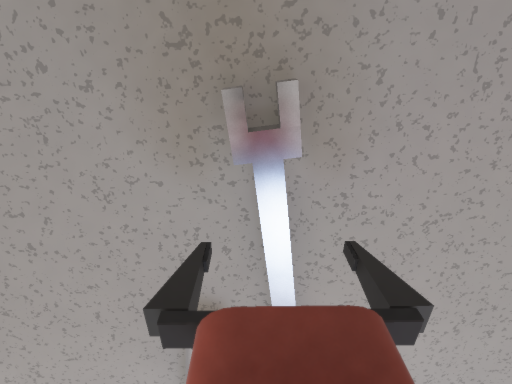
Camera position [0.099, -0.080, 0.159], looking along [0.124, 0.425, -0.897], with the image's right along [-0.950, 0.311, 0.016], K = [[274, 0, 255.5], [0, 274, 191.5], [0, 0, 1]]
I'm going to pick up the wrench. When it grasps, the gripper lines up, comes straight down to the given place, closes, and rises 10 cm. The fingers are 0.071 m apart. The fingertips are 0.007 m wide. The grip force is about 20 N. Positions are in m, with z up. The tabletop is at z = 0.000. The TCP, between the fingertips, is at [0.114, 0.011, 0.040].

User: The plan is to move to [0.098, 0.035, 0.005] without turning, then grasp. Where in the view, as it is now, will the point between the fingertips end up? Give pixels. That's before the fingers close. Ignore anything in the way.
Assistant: [305, 235]

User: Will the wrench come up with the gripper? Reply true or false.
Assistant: true

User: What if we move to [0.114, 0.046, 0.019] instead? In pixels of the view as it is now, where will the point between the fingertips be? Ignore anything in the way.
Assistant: [289, 266]

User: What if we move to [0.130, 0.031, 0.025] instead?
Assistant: [259, 262]

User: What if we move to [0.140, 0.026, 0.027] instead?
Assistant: [243, 263]

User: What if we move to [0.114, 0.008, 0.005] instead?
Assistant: [271, 209]
